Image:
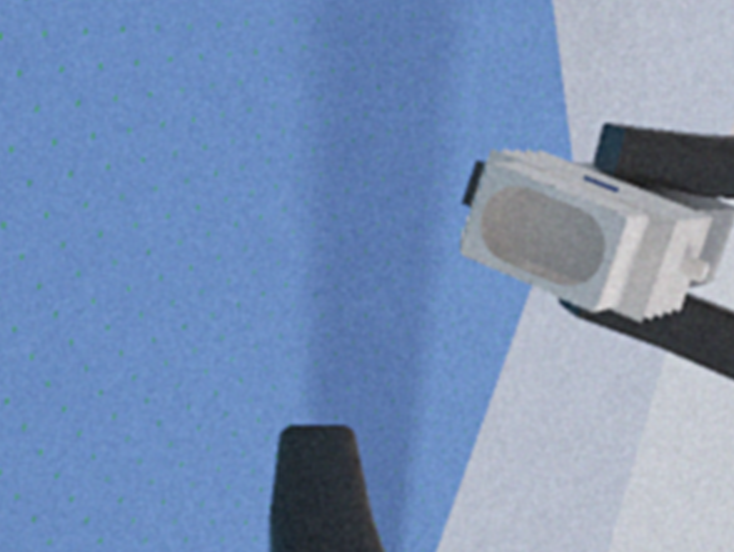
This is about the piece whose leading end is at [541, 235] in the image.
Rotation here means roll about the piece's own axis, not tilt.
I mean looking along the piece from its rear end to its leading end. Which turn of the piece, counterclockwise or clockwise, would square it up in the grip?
clockwise
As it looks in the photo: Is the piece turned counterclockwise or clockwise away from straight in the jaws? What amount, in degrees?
clockwise, 6.0 degrees
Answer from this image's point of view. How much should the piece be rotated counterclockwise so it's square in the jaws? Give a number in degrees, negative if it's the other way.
+6.0
